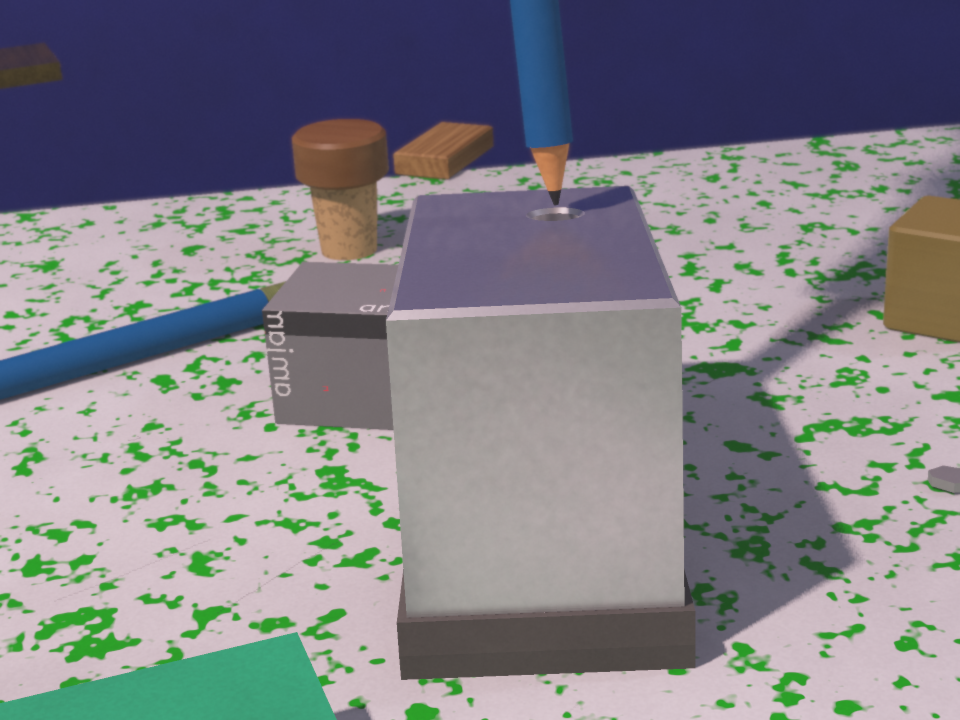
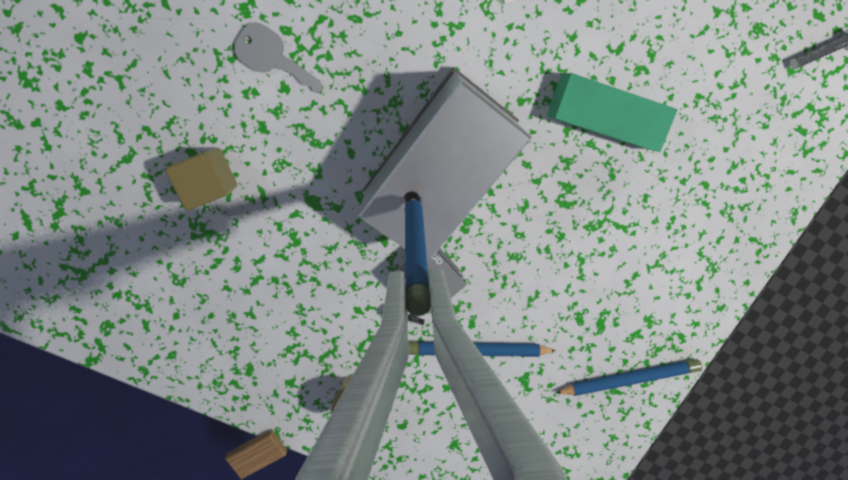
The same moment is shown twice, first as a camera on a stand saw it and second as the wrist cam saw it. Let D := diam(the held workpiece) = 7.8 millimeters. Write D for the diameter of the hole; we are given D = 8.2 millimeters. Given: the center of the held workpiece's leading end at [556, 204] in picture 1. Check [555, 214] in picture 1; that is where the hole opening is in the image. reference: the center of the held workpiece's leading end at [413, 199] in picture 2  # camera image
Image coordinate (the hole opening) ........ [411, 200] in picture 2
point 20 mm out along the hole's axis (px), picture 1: [551, 94]
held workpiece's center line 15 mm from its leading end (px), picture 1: [546, 114]
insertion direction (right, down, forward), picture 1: [0.05, 0.95, 0.31]
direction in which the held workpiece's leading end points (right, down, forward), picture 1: [0.12, 0.96, 0.25]
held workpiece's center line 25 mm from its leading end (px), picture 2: [414, 222]
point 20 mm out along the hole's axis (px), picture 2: [411, 214]
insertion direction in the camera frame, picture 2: [-0.01, -0.36, 0.93]
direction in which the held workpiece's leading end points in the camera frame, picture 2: [-0.04, -0.44, 0.90]
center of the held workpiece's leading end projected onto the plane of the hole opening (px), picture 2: [413, 198]
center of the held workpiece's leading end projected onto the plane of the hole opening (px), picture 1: [556, 216]
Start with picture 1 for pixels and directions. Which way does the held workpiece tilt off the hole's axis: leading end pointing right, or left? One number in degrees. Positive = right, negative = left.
4
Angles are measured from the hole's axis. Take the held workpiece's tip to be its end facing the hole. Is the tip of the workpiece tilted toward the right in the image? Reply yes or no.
yes
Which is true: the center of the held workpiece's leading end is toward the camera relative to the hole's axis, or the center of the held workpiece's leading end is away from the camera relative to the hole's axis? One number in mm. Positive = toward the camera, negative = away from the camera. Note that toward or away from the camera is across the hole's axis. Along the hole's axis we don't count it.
1.4
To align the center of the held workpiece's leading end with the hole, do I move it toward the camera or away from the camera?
away
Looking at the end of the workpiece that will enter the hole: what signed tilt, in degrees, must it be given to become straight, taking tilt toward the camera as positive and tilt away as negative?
-3°
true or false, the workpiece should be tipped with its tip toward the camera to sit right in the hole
false
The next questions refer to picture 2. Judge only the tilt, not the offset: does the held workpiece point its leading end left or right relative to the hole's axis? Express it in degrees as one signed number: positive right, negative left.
-1
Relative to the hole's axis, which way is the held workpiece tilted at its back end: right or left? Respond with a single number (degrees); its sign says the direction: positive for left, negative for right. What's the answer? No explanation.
-1
